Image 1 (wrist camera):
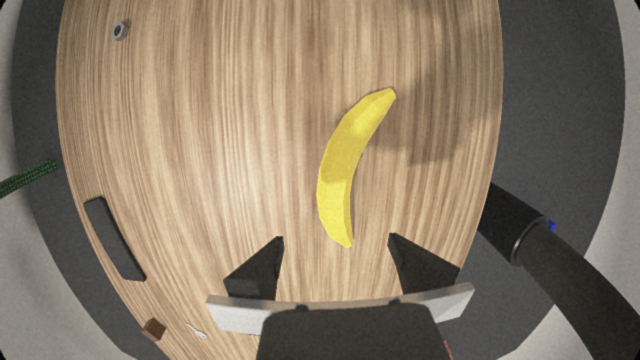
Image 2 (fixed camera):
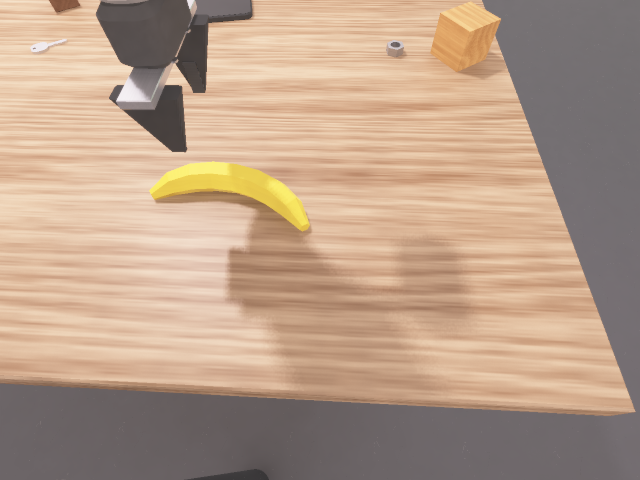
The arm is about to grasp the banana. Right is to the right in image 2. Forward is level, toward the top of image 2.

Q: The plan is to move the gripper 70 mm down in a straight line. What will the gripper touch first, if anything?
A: Nothing
